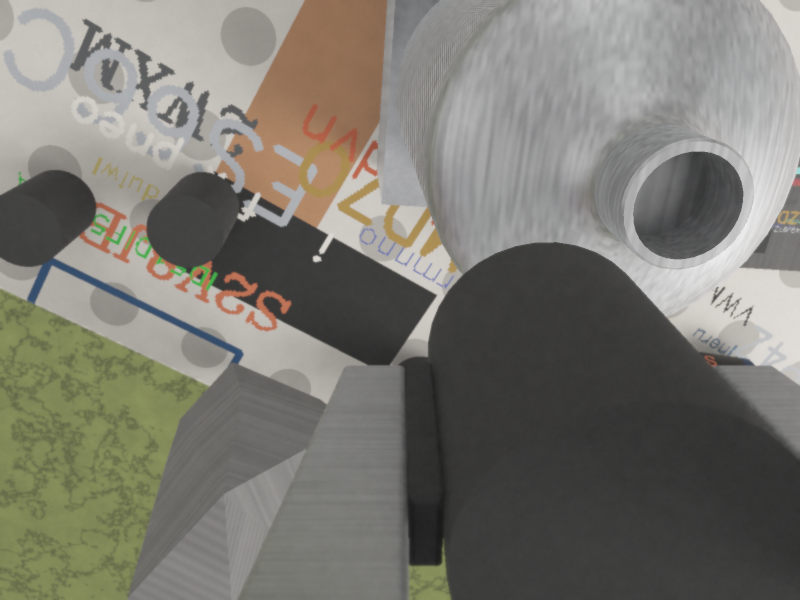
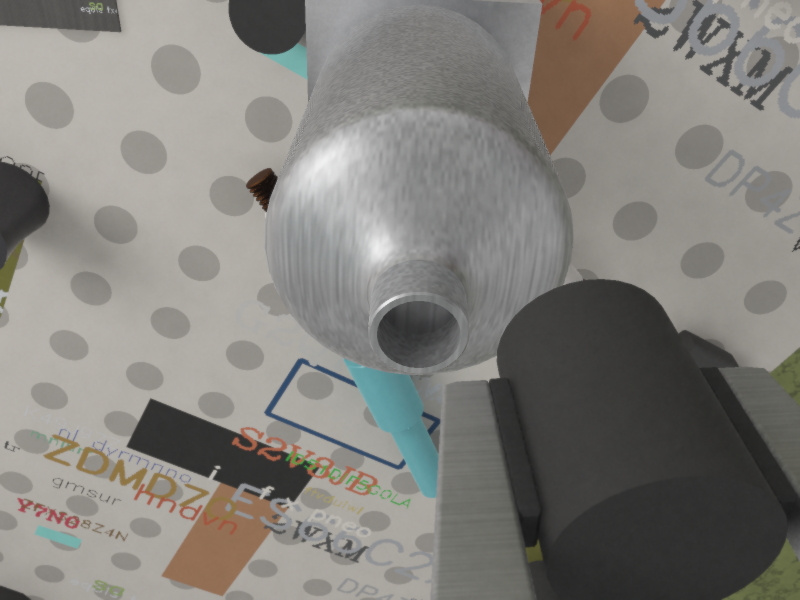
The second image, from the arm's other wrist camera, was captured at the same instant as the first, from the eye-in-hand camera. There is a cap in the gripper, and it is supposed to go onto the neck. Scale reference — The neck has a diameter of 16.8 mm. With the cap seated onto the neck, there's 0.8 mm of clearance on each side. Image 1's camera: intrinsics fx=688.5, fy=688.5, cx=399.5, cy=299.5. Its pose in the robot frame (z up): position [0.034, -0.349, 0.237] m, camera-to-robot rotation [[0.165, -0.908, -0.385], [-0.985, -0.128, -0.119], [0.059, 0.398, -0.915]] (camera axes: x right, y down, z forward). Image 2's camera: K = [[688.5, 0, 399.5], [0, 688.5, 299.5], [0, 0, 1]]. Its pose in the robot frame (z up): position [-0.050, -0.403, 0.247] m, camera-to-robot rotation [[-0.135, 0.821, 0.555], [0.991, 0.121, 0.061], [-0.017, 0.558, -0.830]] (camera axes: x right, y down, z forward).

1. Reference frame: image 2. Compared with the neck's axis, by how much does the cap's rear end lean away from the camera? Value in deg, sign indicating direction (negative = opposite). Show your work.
If it were straight, the cap would be seen about 40° from end-on
It's seen about 43° from end-on
Its rear end leans 43 - 40 = 3° further from the camera, so its leading end points nearer to the camera
Answer: 3
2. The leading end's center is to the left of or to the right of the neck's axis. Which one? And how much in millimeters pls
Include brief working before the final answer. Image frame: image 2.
Leading end at (582, 349), neck at (418, 335)
Gap along the axis ≈ 16.9 mm
Pushed straight on, it lands at (560, 281)
Its miss has a component of 147.9 px to the right
Scale that way ≈ 6.32 px/mm
Offset = 147.9 / 6.32 = 23.4 mm
Answer: 23.4 mm right
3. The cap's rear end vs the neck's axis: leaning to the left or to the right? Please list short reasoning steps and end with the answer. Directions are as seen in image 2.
Leading end at (582, 349)
30 mm back along its center line: (660, 543)
If it were straight, that would be at (644, 537)
The difference has a component of 16.6 px to the right
At about 10.45 px/mm, that's 16.6 / 10.45 = 1.6 mm
Its rear end leans asin(1.6 / 30) = 3° that way, so its leading end points to the left
Answer: Right
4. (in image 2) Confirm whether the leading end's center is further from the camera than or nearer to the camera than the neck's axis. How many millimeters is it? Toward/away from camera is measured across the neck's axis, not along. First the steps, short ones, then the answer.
Image 2: leading end at (582, 349), neck at (418, 335)
Image 1: leading end at (538, 347), neck at (688, 207)
Let g be the gap along the axis, d the offset away from image 2's camera, and s the offset to the right in image 2
s ≈ 23.4 mm
In image 2 it looks 2.0 mm out along the axis: 0.6 g + 0.79 d - 0.14 s = 2.0
In image 1 it looks -3.6 mm out along the axis: 0.5 g - 0.55 d - 0.67 s = -3.6
Solving: g = 17.2 mm, d = -6.4 mm
Answer: 6.4 mm nearer
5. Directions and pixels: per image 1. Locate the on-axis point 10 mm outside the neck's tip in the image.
(728, 232)
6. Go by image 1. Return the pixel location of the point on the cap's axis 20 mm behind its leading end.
(586, 458)
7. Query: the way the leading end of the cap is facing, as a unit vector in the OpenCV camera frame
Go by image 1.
[0.00, -0.37, 0.93]
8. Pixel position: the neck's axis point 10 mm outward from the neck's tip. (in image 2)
(419, 375)
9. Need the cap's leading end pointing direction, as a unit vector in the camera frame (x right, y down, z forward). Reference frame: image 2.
[-0.04, -0.58, 0.81]
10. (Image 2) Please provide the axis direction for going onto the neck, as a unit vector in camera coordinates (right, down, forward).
[0.02, -0.56, 0.83]
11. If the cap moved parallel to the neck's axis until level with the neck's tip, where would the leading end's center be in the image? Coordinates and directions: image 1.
(506, 286)
